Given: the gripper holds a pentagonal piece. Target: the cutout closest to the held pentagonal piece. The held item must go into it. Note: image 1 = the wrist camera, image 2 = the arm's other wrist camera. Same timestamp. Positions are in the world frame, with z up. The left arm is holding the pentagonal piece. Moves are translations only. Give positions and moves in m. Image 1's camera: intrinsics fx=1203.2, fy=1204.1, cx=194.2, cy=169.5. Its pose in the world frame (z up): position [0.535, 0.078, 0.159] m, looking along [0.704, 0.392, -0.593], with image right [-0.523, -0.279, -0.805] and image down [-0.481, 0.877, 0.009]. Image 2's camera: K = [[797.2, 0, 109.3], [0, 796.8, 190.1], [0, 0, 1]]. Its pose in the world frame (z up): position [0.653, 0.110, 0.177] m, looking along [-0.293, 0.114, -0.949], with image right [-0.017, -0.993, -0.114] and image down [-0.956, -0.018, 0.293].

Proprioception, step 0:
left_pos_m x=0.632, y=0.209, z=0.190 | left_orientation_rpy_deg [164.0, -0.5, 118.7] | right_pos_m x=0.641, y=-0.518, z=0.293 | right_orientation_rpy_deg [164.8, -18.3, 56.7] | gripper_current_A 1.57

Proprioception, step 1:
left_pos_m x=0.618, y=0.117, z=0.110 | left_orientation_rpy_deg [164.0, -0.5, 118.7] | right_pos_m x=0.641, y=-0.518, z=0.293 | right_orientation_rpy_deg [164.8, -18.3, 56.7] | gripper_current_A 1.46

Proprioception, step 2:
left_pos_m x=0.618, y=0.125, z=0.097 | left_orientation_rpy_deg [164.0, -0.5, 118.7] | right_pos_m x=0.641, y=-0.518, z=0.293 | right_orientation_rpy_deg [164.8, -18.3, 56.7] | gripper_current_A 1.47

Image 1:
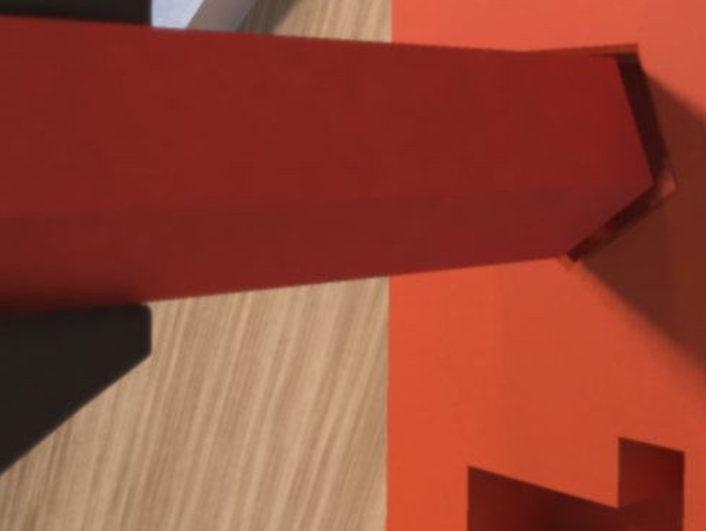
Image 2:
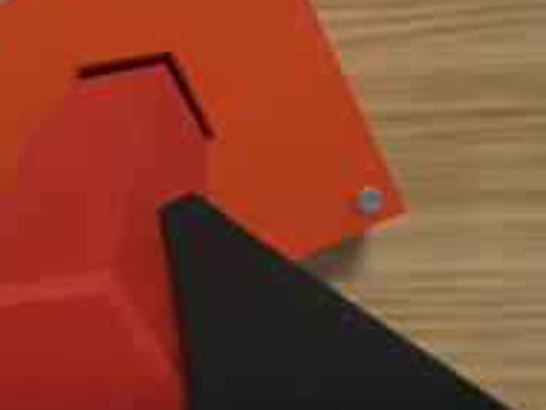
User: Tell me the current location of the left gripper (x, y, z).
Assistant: x=0.618, y=0.125, z=0.097

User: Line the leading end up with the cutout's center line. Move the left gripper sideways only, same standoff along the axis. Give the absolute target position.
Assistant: x=0.618, y=0.125, z=0.097
